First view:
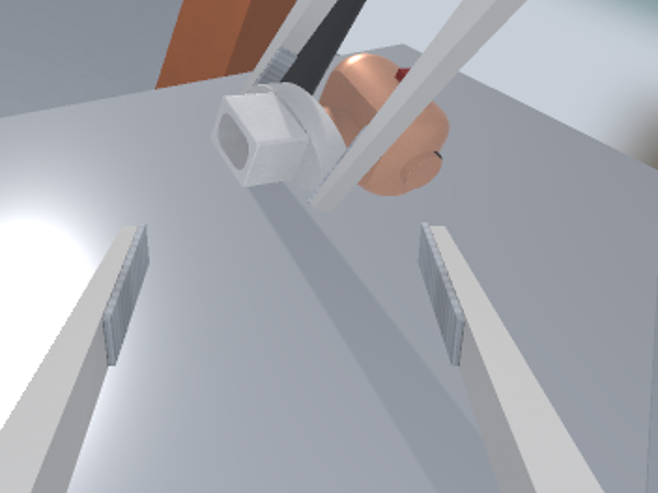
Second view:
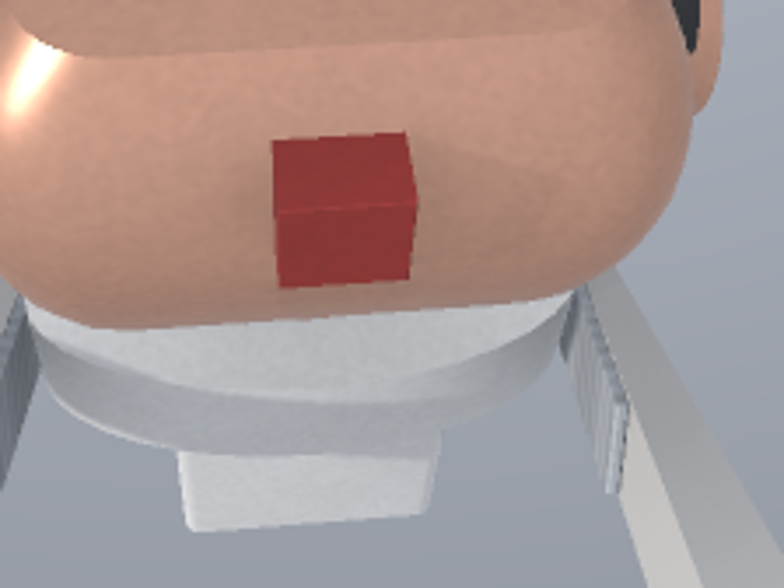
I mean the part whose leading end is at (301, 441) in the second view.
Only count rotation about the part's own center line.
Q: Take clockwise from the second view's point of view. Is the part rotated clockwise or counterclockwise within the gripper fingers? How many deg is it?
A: 5° counterclockwise

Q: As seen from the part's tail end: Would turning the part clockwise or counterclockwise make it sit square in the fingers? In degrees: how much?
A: 5° clockwise

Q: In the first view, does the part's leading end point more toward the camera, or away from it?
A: toward
